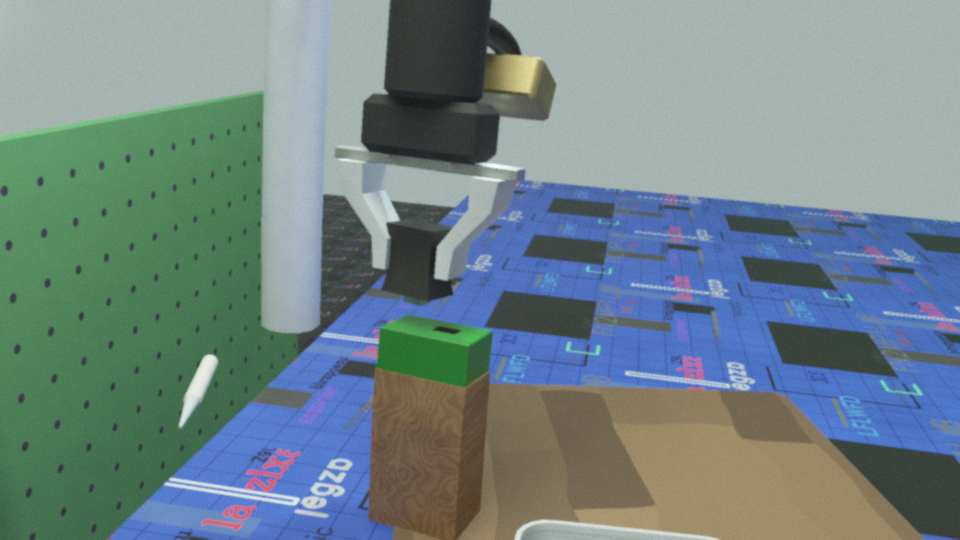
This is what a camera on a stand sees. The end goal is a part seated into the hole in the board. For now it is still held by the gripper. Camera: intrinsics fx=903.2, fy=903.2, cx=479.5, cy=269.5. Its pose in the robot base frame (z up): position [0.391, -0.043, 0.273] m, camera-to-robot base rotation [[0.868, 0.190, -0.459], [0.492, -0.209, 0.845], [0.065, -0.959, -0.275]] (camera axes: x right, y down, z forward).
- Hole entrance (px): (446, 330)
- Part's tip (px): (416, 302)
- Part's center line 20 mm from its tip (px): (419, 266)
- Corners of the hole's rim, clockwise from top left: (431, 330), (439, 325), (462, 330), (454, 334)
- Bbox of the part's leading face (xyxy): [402, 299, 430, 306]
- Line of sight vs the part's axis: 76 deg
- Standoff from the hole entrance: 11.7 mm
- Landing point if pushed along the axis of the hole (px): (414, 323)

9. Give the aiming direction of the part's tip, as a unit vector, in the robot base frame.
[0.01, -0.08, -1.00]

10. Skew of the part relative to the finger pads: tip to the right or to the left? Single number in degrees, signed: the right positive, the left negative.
0

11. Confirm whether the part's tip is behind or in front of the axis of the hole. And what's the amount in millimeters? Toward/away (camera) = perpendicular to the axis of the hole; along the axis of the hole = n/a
Behind, 7.6 mm

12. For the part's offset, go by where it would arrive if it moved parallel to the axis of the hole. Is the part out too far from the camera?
Yes

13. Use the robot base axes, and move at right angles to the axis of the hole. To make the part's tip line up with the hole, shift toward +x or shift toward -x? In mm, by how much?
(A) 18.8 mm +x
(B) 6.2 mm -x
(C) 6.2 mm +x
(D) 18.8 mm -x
A

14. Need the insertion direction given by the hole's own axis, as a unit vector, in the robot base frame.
[0.01, -0.08, -1.00]

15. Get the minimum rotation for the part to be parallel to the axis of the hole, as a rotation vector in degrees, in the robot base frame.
[0, 0, 0]

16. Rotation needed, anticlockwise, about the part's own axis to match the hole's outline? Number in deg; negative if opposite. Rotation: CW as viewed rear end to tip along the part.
10

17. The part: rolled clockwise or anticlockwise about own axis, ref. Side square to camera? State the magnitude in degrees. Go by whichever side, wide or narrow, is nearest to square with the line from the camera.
Clockwise, 34 deg
